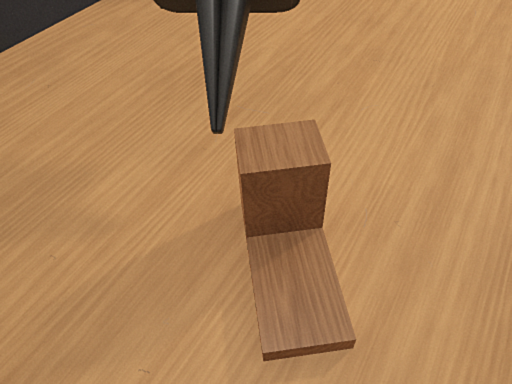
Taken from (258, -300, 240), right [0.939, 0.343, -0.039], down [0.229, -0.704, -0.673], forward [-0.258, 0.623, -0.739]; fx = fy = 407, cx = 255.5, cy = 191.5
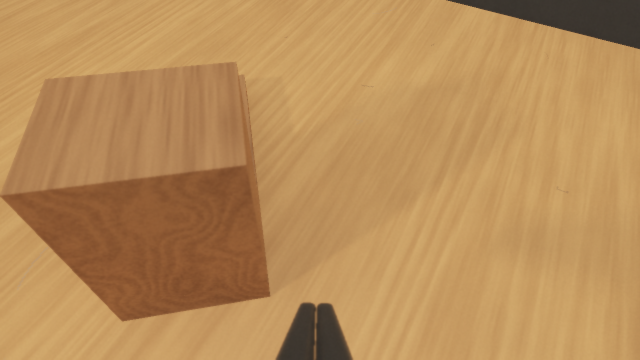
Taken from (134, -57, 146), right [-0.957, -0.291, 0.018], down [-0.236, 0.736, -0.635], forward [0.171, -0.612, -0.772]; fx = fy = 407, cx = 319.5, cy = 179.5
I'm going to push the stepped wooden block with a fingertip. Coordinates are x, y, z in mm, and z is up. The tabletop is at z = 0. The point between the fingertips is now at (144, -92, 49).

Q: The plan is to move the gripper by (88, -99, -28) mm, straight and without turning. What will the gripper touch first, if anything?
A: The stepped wooden block

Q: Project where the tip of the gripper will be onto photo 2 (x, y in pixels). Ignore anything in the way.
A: (201, 92)

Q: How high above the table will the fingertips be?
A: 21 mm

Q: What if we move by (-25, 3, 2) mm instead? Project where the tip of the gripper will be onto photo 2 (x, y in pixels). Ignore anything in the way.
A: (417, 357)

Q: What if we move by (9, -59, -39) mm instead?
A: (337, 211)

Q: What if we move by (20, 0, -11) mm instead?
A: (244, 311)

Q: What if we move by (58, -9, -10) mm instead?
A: (140, 243)

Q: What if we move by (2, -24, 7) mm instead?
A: (336, 219)
